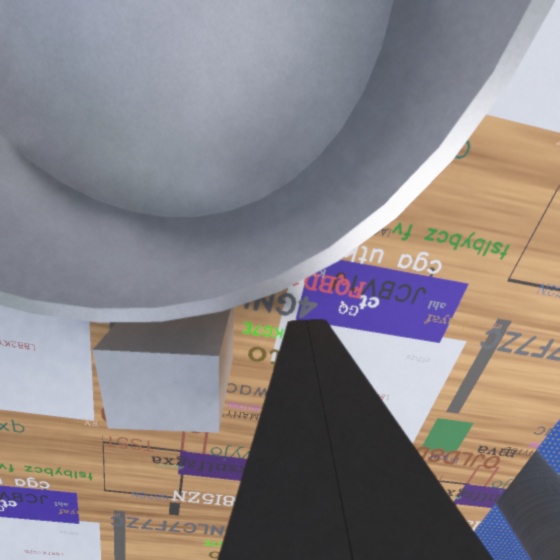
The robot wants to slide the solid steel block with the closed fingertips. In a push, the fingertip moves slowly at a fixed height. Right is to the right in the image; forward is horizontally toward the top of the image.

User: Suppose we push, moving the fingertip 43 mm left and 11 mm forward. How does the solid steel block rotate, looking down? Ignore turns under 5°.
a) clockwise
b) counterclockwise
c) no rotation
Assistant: b

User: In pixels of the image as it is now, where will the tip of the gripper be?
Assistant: [190, 302]

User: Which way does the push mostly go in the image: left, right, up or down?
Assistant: left

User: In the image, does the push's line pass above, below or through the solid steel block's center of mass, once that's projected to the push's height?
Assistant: Above it

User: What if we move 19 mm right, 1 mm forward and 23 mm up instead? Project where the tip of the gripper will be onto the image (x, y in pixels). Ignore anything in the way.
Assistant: [372, 362]

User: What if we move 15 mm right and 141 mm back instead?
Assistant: [324, 538]
